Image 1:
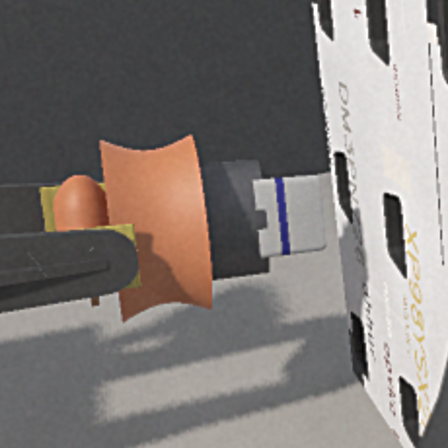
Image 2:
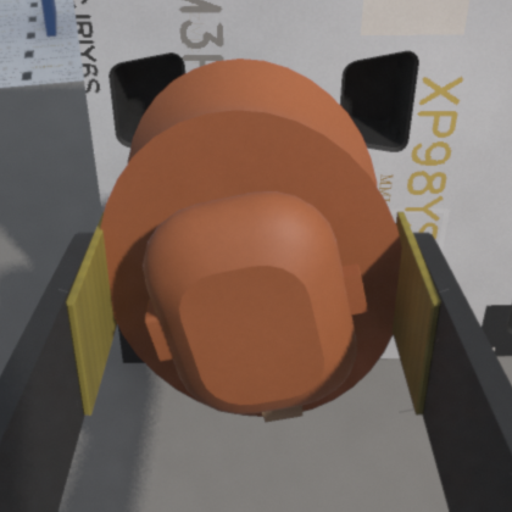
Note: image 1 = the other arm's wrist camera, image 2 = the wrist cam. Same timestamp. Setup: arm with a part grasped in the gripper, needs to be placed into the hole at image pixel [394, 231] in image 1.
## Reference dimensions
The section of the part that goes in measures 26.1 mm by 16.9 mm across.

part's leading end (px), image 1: [318, 211]
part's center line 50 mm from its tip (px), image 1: [159, 227]
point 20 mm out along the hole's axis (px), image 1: [333, 243]
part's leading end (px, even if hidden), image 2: [253, 132]
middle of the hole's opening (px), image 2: [376, 104]
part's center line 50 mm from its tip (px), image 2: [253, 238]
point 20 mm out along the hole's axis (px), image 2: [392, 137]
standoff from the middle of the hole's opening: 16.3 mm
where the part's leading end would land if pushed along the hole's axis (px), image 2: [251, 104]
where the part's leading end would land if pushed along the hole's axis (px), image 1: [363, 203]

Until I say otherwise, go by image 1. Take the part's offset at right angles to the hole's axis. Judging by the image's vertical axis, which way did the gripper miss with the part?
Up

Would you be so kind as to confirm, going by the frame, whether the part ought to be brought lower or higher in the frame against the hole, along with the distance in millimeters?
Lower, 11.6 mm

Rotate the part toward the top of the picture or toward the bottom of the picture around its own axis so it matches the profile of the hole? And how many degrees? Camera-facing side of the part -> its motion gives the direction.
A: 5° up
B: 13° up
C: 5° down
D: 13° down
D

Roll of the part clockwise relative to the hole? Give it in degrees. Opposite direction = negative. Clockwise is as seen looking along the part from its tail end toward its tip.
-13

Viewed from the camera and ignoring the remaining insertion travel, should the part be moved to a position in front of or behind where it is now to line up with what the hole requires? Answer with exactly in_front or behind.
in_front

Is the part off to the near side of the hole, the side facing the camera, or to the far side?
far

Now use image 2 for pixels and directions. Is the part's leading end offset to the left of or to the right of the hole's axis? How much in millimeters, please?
left, 31.4 mm

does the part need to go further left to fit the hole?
no

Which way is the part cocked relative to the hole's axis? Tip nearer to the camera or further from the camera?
further

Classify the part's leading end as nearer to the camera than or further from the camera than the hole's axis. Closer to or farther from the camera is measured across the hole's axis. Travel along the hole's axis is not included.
nearer

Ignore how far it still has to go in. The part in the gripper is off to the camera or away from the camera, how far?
To the camera, 9.1 mm.
